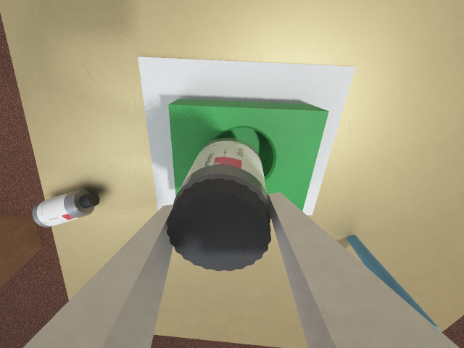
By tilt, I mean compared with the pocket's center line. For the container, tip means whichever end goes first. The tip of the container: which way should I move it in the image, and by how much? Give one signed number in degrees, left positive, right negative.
5.2°
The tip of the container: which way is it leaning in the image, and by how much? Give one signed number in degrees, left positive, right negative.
-5.2°
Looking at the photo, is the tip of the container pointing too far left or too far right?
It's pointing too far right.
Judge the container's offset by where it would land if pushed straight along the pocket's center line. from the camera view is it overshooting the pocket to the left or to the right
to the left
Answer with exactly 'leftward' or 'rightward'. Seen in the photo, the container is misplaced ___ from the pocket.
leftward
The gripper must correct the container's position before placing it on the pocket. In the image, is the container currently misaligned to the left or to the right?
To the left
